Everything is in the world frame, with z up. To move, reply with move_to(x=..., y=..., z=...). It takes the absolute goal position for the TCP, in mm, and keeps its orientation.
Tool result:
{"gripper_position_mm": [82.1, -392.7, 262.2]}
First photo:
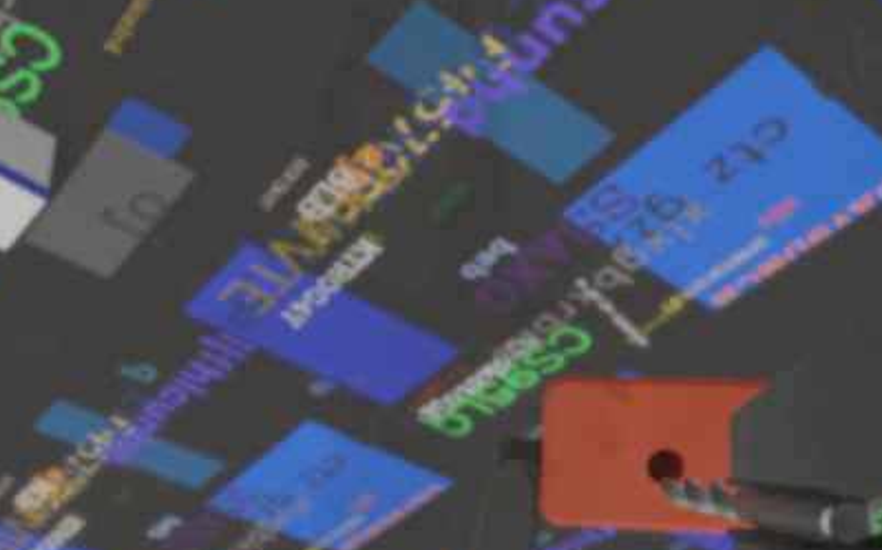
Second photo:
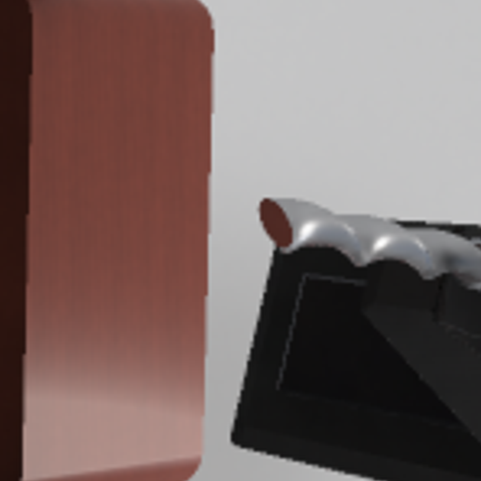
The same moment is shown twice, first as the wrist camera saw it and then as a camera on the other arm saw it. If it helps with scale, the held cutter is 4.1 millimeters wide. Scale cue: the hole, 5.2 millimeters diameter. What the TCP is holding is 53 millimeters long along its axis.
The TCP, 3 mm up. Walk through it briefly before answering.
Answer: Now at [82.1, -392.7, 262.2]
Move by [0.0, 0.0, 3.0]
x: 82.1 + 0.0 = 82.1
y: -392.7 + 0.0 = -392.7
z: 262.2 + 3.0 = 265.2
Answer: move_to(x=82.1, y=-392.7, z=265.2)
